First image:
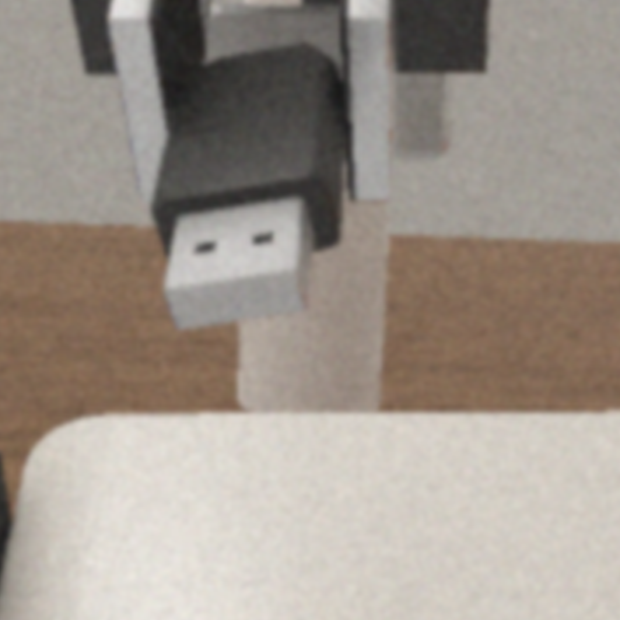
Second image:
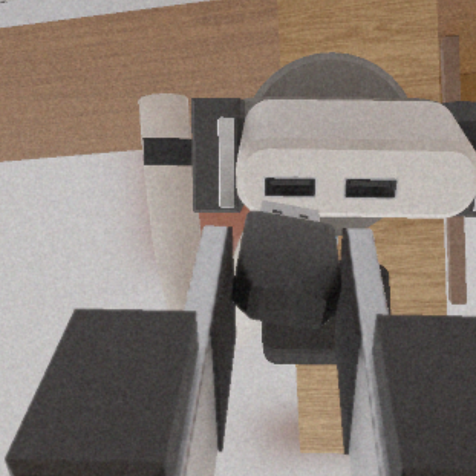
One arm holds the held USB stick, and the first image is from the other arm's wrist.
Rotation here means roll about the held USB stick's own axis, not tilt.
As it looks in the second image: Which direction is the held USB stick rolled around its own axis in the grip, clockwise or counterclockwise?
Clockwise
